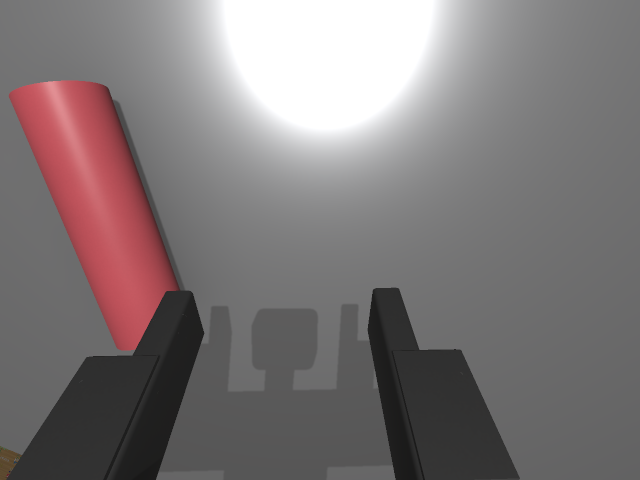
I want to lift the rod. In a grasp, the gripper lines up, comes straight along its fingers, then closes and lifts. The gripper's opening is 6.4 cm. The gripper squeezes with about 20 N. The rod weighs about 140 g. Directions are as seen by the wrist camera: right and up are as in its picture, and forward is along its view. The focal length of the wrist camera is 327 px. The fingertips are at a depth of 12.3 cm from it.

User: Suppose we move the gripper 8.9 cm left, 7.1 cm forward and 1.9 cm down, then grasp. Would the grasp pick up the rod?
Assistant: Yes.
